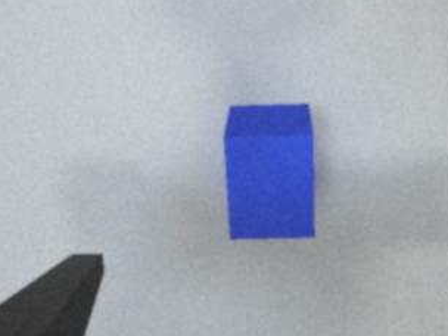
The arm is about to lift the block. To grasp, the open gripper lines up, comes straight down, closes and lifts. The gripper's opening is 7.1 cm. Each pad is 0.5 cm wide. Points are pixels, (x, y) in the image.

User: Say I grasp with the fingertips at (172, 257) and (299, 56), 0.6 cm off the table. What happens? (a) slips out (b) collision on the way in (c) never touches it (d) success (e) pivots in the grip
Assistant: a
